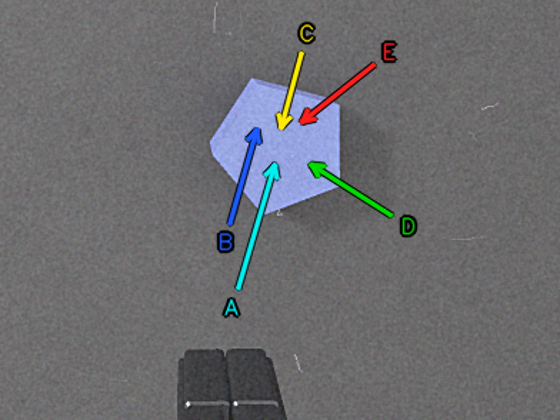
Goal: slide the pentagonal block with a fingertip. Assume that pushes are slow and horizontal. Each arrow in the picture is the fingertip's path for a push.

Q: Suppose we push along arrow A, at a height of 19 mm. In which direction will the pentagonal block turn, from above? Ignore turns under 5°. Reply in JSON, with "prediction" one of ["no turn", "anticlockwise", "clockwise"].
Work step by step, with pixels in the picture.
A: The push goes from [238, 288] to [274, 165].
In the picture, it goes mostly up.
The center of mass is at [278, 143].
The push's line passes through the center of mass.
Pushing up, through the center of mass, slides it with almost no turn.
Answer: {"prediction": "no turn"}
